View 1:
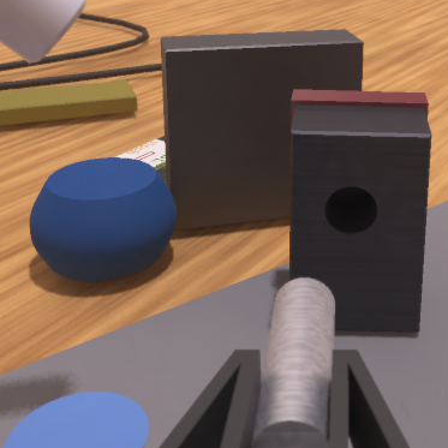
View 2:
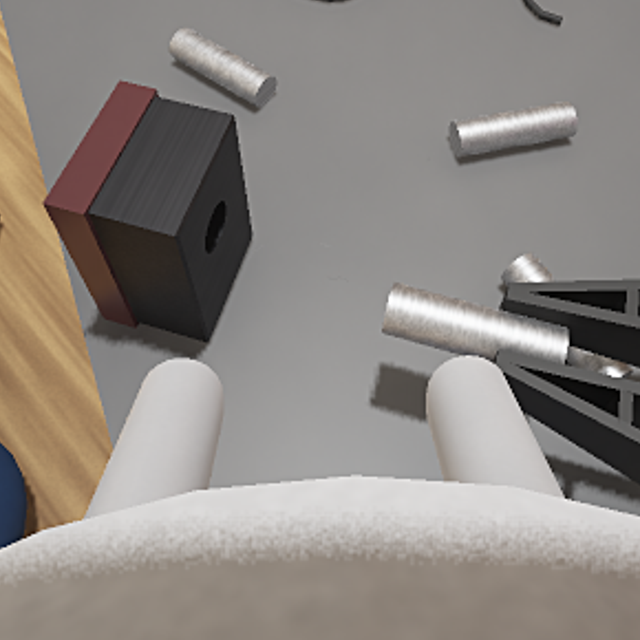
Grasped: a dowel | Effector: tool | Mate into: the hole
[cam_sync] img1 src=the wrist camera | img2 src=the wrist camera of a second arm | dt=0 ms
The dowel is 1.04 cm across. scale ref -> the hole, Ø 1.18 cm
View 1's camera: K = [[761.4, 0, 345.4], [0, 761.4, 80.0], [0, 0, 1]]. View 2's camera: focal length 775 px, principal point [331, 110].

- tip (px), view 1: [304, 304]
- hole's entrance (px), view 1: [351, 210]
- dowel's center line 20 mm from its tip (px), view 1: [297, 381]
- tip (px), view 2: [388, 307]
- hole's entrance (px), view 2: [215, 227]
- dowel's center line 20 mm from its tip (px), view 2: [487, 334]
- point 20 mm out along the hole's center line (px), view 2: [303, 250]
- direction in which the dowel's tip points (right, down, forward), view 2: [-0.96, -0.22, 0.18]
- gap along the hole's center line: 41 mm
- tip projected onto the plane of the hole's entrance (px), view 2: [199, 255]
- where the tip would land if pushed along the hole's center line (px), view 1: [314, 202]
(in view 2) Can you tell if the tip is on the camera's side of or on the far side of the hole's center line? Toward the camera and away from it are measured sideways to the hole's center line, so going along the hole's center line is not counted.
camera's side
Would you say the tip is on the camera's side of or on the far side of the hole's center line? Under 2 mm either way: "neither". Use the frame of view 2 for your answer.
camera's side
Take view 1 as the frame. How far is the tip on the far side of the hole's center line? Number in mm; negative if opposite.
-2
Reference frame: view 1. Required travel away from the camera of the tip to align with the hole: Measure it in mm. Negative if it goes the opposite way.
+2
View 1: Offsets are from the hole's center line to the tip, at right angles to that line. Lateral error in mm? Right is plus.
-8 mm
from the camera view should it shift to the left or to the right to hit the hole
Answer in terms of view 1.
to the right
